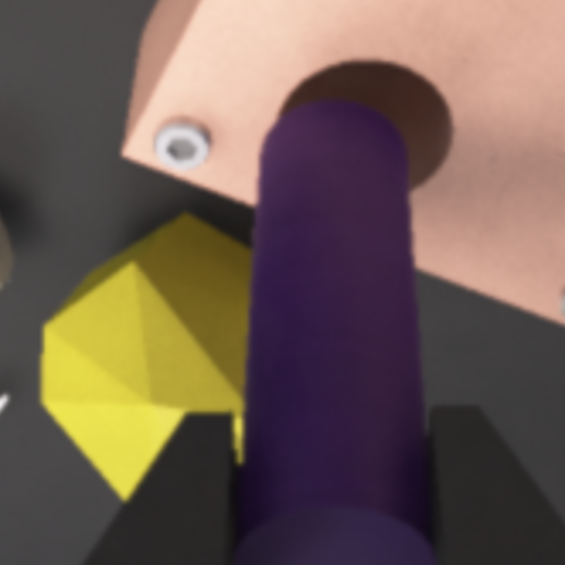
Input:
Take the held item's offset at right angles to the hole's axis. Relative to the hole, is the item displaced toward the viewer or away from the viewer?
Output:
Away from the viewer

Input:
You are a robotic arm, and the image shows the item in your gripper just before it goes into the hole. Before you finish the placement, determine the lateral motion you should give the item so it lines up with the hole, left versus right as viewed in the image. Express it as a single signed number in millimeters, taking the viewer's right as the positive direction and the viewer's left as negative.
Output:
+3.8 mm

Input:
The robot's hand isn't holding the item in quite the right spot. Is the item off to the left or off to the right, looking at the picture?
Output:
It's off to the left.

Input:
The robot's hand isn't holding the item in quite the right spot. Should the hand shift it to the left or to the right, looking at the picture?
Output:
It should shift it to the right.
